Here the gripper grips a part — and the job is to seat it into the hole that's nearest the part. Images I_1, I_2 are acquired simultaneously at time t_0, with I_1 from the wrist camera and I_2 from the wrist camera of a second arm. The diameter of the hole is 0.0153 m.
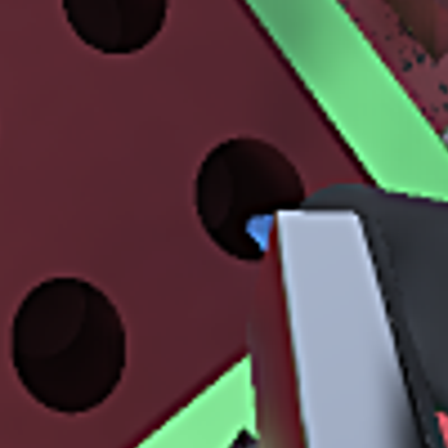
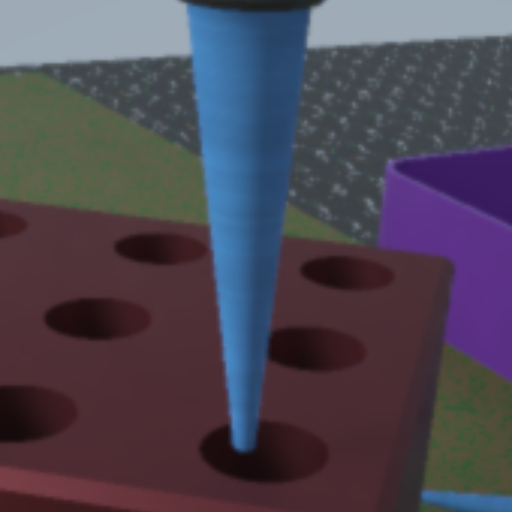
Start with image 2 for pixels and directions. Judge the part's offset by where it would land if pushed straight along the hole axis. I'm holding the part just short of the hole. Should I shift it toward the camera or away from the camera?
I should shift it away from the camera.

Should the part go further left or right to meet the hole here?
right

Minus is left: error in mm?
-2.3 mm
